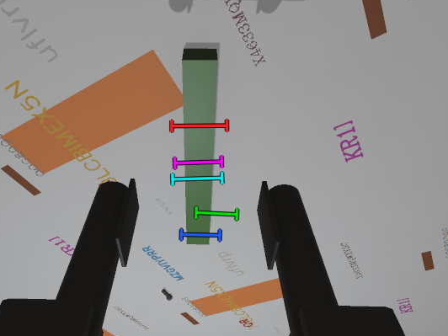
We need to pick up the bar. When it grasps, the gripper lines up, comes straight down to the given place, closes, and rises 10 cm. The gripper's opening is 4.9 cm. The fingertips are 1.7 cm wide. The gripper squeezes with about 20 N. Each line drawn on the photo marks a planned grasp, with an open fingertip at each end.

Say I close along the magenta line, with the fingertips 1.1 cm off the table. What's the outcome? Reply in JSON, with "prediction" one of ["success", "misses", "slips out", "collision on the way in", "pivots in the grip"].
{"prediction": "success"}
